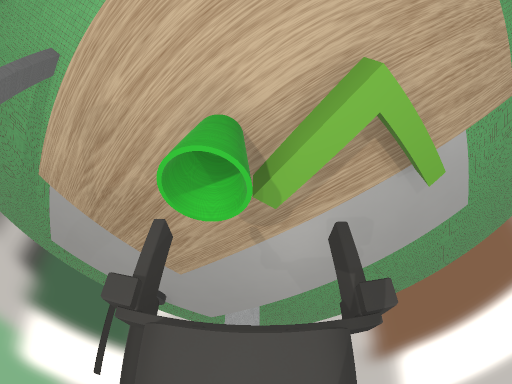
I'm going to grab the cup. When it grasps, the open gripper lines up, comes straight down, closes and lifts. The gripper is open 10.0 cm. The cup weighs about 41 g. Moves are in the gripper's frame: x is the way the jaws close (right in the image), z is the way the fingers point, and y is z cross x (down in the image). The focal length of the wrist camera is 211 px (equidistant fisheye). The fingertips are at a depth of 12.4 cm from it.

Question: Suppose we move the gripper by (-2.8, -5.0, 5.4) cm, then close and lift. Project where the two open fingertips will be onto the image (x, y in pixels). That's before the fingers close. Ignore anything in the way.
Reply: (143, 119) and (285, 114)

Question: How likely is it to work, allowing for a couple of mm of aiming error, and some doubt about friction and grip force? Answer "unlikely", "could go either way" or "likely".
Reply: unlikely

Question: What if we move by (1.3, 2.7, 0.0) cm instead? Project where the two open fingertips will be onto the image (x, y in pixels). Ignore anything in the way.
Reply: (198, 252) and (337, 252)

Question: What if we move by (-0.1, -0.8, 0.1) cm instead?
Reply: (165, 217) and (332, 220)

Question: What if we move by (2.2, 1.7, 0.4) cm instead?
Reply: (209, 240) and (351, 239)

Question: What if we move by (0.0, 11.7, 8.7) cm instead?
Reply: (213, 232) and (291, 233)
